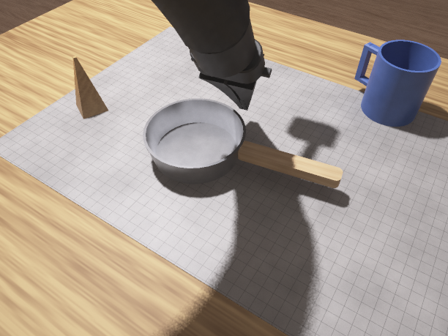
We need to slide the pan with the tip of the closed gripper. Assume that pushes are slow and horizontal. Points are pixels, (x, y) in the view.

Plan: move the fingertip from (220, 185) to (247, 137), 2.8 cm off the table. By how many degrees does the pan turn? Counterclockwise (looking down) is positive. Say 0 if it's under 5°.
25

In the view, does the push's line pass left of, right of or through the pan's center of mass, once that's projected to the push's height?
Right of it

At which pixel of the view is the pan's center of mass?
(203, 146)

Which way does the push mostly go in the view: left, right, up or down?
up
